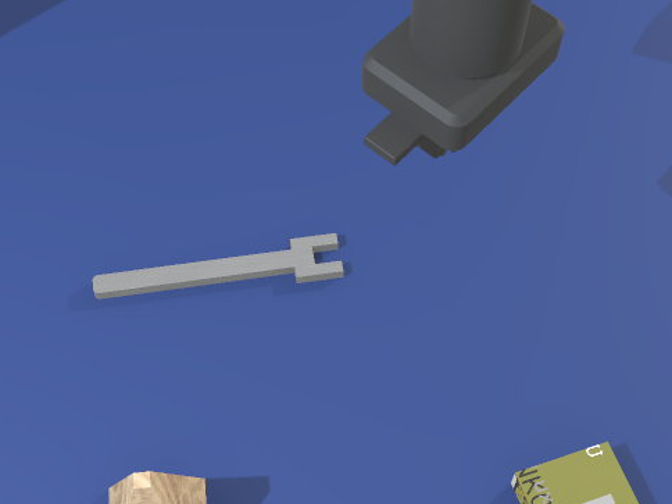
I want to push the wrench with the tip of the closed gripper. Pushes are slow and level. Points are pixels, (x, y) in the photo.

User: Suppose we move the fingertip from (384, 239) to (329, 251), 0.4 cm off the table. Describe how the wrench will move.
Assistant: It slides along with almost no turn.
